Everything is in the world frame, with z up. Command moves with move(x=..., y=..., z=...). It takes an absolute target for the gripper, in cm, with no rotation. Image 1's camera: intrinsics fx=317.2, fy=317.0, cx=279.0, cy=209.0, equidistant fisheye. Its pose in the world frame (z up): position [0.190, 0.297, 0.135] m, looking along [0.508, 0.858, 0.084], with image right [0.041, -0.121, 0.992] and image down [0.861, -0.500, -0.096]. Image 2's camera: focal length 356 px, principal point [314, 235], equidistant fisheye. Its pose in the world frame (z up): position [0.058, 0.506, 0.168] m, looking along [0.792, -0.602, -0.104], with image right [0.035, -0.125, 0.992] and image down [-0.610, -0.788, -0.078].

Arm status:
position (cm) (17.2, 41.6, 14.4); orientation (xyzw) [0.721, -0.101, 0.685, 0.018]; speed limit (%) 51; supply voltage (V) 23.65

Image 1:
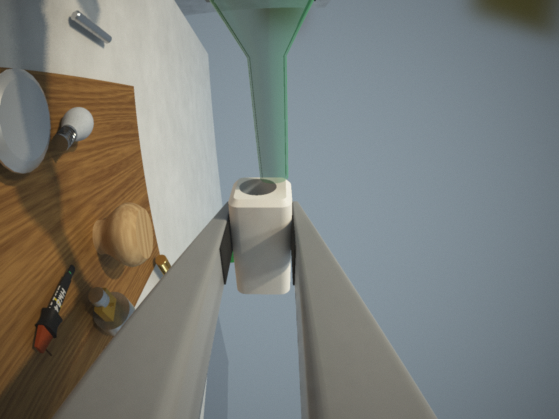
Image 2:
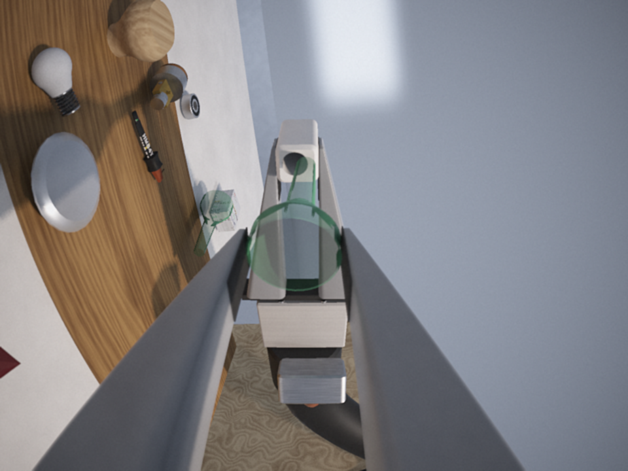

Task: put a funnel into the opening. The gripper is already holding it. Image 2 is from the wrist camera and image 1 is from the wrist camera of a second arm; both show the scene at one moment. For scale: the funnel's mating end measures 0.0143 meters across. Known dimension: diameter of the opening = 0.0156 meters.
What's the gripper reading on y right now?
41.6 cm

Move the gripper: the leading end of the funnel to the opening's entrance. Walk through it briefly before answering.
Now at (17.2, 41.6, 14.4)
Move by (0.3, 0.0, -0.7)
x: 17.2 + 0.3 = 17.5
y: 41.6 + 0.0 = 41.6
z: 14.4 - 0.7 = 13.7
Answer: move(x=17.5, y=41.6, z=13.7)
